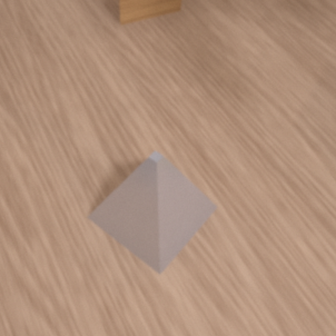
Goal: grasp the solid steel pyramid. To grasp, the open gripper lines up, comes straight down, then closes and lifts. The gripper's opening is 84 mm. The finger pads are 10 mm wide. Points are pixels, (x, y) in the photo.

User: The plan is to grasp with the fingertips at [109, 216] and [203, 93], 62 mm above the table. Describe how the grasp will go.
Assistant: The fingers miss it, and close on air.
